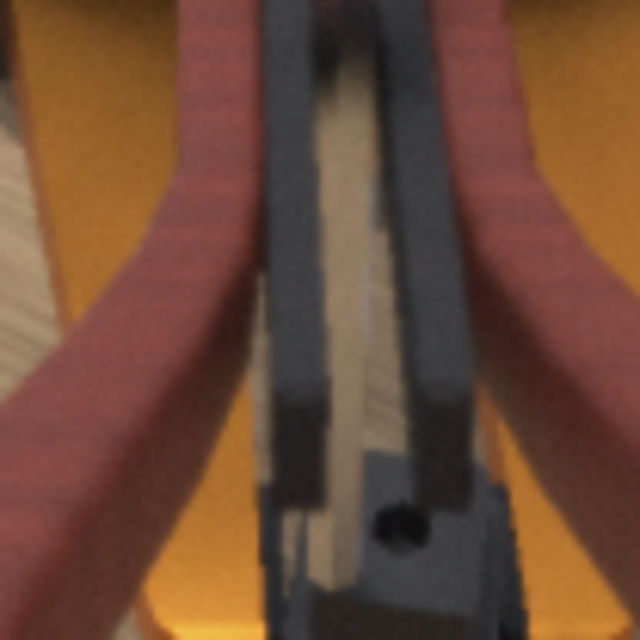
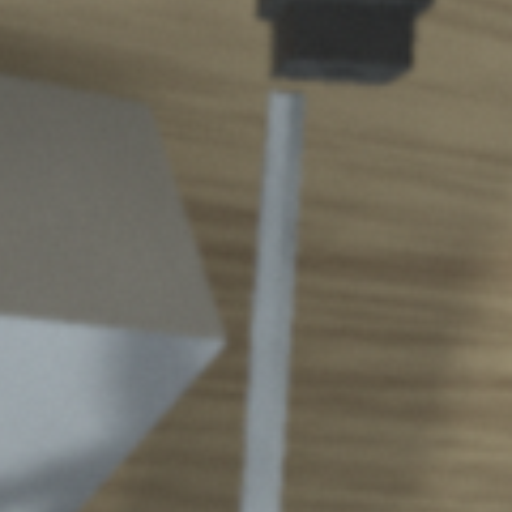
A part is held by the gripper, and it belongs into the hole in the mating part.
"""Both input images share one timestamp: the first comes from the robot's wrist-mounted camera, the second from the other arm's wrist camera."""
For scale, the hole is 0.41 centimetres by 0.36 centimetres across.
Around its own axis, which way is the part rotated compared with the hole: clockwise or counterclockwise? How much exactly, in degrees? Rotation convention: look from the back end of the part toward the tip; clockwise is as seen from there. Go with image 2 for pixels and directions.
Unclear from this view: somewhere between 20 degrees clockwise and 10 degrees counterclockwise. A closer look or another angle would help.
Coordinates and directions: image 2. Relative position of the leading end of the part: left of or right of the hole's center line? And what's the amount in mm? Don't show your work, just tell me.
4 mm left
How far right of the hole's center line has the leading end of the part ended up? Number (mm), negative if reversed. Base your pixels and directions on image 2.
-4
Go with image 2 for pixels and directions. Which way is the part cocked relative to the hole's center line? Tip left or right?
Right
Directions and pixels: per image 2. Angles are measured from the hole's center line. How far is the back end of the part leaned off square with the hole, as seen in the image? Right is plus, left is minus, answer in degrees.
-2°
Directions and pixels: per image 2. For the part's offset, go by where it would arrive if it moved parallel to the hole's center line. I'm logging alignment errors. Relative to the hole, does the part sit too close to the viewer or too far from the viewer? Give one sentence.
It sits too far from the viewer.
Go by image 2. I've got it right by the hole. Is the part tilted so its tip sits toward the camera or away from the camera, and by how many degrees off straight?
Tip toward the camera, 8°
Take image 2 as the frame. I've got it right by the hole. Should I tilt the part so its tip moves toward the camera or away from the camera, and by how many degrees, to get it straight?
Tip away from the camera, 8°
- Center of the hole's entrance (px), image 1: (401, 527)
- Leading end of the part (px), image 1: (334, 567)
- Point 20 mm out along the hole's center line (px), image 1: (416, 334)
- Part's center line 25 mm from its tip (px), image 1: (337, 375)
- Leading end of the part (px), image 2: (286, 90)
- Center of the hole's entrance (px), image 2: (340, 73)
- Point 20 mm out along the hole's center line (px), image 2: (332, 316)
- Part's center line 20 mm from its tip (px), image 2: (271, 328)
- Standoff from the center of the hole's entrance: 1 mm
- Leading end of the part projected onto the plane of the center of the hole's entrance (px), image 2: (287, 77)
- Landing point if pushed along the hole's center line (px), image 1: (333, 577)
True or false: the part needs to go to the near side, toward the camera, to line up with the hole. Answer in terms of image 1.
False
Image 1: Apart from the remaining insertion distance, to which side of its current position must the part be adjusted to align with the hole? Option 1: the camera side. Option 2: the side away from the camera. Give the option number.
2
